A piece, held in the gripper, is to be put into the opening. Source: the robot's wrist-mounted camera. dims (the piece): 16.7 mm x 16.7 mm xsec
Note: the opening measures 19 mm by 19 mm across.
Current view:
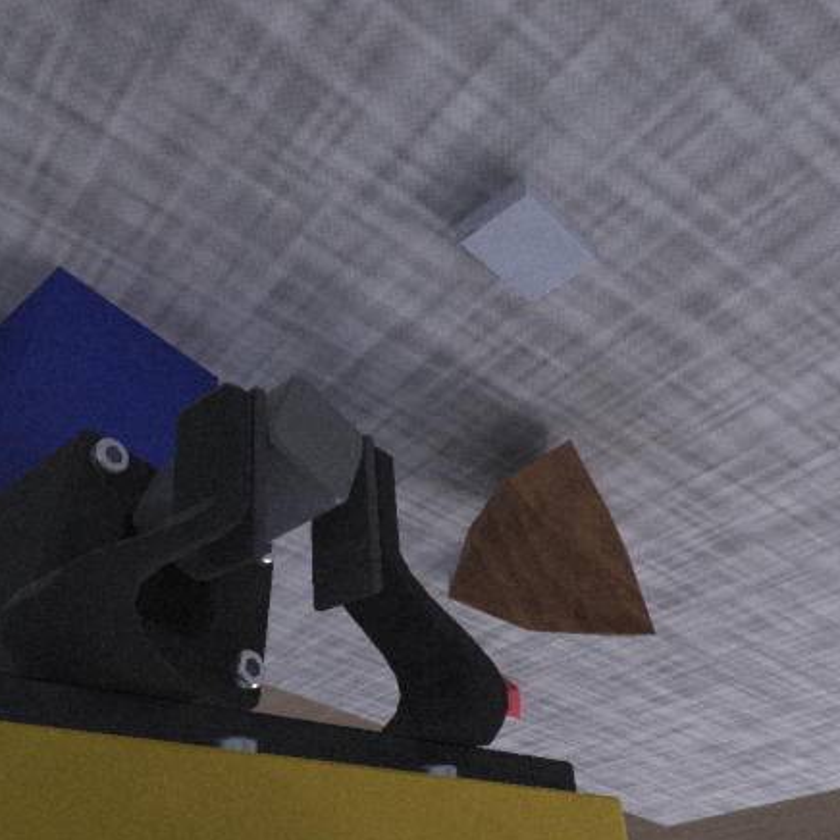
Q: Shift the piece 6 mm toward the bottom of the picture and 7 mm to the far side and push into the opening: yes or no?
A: No. That move goes the wrong way. Turn the piece 16° counterclockwise, as seen from its tail end. Shift the piece 6 mm toward the bottom of the picture and 7 mm to the near side. Then push it straight in.
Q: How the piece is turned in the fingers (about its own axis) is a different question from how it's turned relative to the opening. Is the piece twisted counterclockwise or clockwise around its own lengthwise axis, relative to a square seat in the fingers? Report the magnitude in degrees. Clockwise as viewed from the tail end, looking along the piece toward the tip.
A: clockwise, 27°
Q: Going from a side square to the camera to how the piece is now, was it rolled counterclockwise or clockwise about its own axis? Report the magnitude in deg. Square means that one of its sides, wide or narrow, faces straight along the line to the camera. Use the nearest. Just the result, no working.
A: counterclockwise, 23°
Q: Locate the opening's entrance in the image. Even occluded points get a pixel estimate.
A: (168, 569)
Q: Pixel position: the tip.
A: (180, 522)
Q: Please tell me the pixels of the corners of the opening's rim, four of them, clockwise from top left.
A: (133, 496), (218, 545), (204, 644), (110, 597)
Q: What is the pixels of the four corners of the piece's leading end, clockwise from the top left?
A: (164, 464), (226, 520), (196, 582), (129, 523)
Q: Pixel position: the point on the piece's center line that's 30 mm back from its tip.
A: (300, 448)
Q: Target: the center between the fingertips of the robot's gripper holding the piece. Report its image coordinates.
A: (289, 427)
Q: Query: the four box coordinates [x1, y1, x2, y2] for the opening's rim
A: [110, 496, 218, 644]
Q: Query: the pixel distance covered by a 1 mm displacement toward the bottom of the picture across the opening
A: 6.1
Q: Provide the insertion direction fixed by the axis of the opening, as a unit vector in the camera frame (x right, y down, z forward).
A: [-0.69, 0.41, 0.59]
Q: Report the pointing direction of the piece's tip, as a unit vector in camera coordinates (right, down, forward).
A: [-0.67, 0.43, 0.61]
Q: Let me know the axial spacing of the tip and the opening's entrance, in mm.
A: 0 mm
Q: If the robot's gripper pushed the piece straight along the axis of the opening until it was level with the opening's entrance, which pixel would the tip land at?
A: (178, 522)
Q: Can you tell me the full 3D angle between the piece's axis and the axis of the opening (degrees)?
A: 2°
